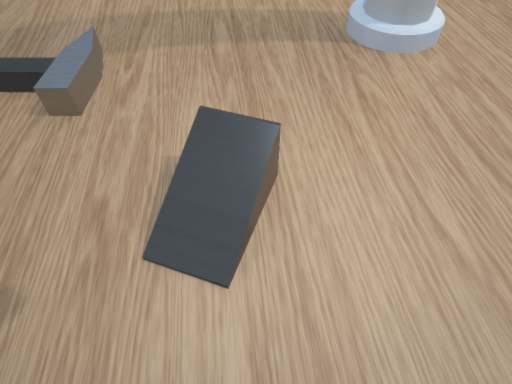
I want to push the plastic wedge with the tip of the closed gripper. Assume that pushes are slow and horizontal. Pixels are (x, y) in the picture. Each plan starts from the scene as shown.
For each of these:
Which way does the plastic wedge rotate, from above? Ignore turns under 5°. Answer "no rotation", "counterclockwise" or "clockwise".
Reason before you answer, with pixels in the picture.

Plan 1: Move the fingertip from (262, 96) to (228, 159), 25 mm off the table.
Center of mass: (223, 182)
Looking along the push, its line passes 1 mm left of the center of mass.
That leaves almost no lever to turn it.
Answer: no rotation

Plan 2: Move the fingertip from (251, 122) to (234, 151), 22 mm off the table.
Center of mass: (223, 182)
The line of the push goes through the center of mass.
That leaves almost no lever to turn it.
Answer: no rotation
